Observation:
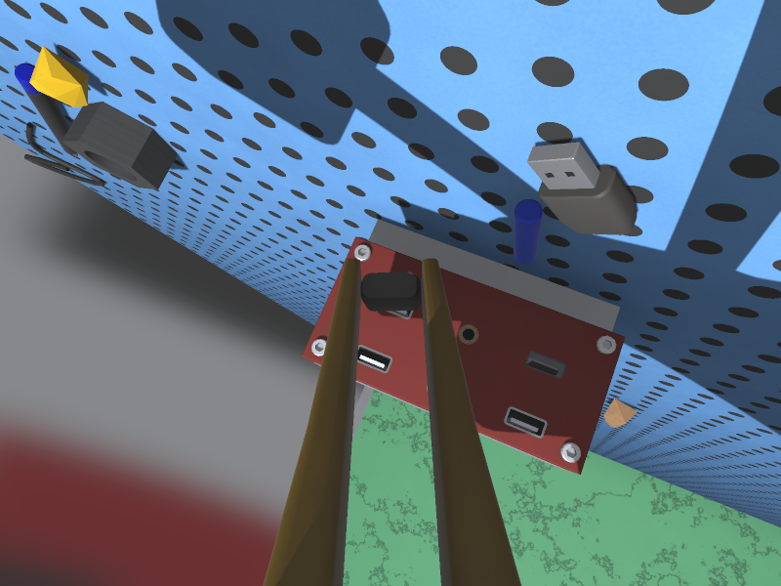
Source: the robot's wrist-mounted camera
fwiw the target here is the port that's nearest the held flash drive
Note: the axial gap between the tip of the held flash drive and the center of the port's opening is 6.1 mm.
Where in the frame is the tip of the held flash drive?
[395, 304]

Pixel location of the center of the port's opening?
[395, 305]

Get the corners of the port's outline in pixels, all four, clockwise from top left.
[382, 293], [413, 305], [408, 317], [377, 305]

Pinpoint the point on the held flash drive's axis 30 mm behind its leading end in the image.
[389, 285]

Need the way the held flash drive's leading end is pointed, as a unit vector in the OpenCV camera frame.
[0.07, 0.21, 0.97]

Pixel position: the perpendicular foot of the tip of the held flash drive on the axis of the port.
[394, 301]

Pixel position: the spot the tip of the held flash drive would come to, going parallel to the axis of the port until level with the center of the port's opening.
[396, 308]

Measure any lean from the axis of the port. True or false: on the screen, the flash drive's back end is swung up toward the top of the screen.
False

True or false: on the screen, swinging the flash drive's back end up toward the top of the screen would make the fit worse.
False

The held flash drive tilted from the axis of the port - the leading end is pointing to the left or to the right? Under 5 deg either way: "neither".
neither

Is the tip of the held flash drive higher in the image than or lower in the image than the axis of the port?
Lower

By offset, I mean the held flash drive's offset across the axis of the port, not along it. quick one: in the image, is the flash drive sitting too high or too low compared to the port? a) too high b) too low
b

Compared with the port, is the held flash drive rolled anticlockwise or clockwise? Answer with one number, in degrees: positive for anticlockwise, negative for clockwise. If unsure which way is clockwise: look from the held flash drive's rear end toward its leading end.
23

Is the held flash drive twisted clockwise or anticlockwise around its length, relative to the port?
Anticlockwise
